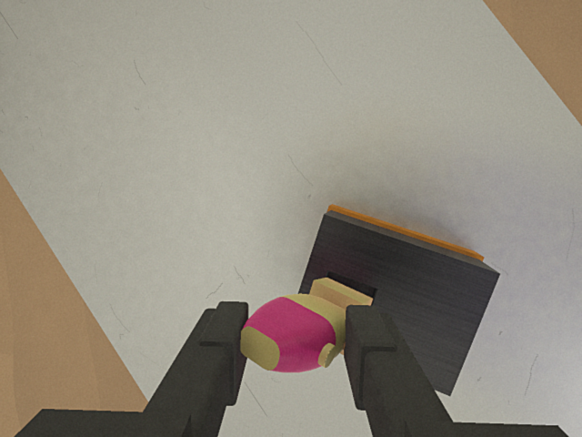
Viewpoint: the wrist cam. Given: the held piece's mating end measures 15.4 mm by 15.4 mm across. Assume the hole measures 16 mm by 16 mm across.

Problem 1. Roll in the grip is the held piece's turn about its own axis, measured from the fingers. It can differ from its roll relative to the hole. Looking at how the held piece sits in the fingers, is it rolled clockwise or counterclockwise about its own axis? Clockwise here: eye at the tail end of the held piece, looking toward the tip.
clockwise

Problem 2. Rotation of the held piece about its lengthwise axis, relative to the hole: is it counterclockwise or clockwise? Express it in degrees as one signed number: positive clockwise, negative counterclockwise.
-1.3

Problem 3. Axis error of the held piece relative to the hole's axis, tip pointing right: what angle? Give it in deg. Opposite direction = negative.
19.8

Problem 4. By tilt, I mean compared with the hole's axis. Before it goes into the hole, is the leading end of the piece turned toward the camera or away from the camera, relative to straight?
away

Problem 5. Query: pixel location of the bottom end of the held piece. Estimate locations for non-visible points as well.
(342, 311)

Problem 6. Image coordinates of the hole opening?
(344, 303)

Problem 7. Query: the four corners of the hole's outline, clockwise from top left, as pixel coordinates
(328, 272), (376, 289), (360, 335), (313, 316)

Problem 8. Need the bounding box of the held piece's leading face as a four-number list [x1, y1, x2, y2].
[314, 278, 372, 345]

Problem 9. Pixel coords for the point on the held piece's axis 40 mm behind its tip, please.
(265, 344)

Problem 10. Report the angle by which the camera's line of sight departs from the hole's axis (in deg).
18.7 degrees

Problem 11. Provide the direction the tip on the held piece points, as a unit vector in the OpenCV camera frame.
[0.52, 0.06, 0.85]

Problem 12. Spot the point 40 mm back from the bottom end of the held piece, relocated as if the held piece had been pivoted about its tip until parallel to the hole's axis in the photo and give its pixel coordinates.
(325, 382)

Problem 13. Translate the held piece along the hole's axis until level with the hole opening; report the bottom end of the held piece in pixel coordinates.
(344, 302)
